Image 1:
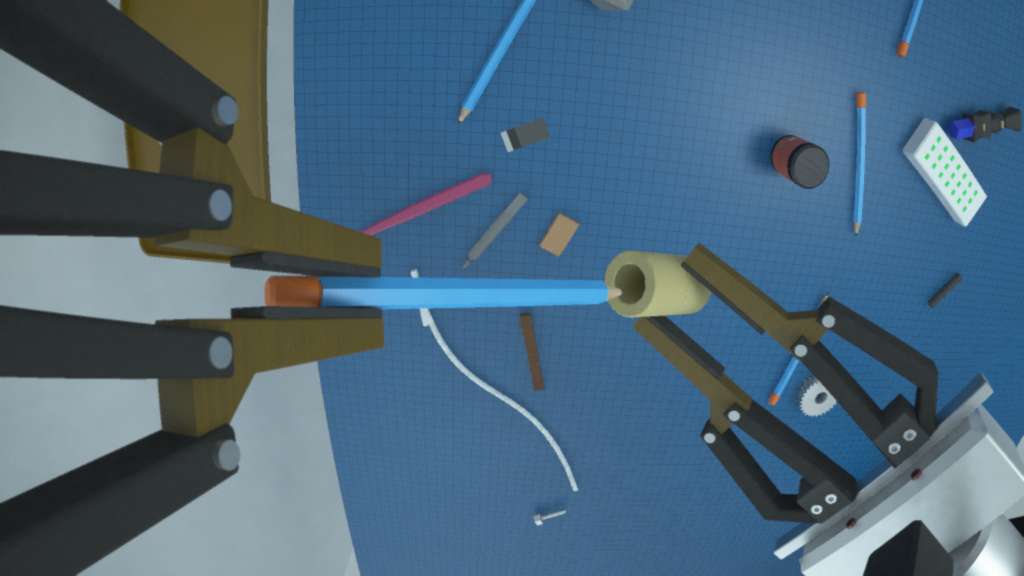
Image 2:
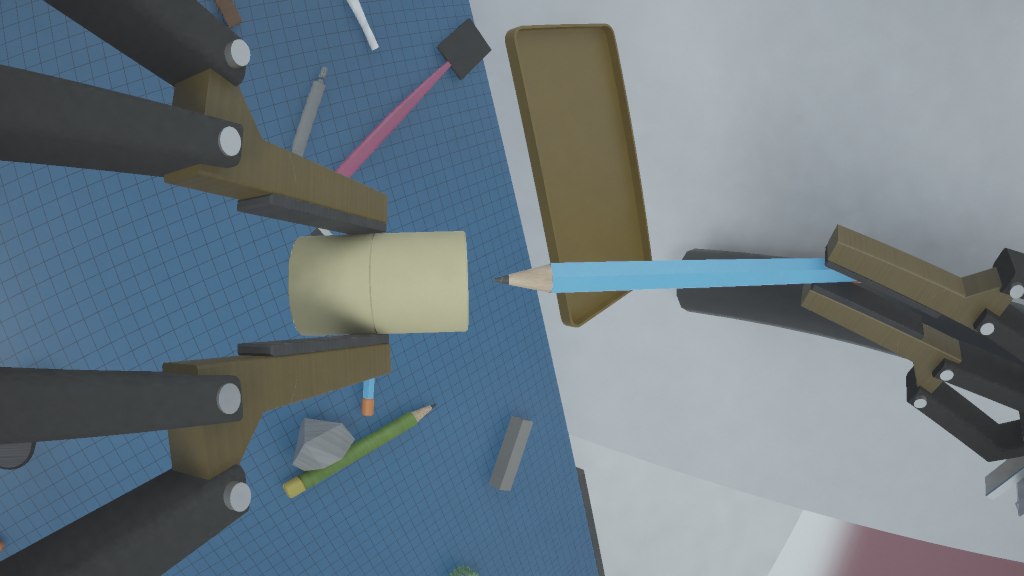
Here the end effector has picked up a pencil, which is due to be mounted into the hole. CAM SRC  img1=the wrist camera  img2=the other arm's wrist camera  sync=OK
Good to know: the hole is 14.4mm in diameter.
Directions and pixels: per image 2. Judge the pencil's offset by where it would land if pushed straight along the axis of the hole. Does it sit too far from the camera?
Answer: No.
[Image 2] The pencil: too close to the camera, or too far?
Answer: Too close
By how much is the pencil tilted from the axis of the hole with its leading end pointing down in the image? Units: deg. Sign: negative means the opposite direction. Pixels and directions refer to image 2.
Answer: 0
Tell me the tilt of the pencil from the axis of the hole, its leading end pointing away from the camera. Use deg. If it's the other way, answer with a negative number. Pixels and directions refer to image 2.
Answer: 0
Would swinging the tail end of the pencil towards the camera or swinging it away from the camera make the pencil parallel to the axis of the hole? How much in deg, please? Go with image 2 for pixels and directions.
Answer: 0 deg
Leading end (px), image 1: x=624, y=292
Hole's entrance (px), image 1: x=628, y=283
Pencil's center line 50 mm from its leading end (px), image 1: x=512, y=292
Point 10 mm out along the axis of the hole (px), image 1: x=610, y=283
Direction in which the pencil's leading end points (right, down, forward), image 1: [0.77, 0.00, 0.63]
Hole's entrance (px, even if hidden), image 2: x=465, y=281
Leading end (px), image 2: x=494, y=280
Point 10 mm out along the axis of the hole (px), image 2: x=507, y=279
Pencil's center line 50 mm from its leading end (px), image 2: x=693, y=274
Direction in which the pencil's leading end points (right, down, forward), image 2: [-0.99, 0.03, -0.12]
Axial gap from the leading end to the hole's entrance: 6.4 mm
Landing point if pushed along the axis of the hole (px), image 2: x=466, y=280
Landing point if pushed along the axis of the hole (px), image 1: x=636, y=292
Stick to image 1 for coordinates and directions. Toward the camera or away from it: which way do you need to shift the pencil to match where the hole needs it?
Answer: Away
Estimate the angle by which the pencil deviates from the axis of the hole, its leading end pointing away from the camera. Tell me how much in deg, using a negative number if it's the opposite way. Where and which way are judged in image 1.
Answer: 0
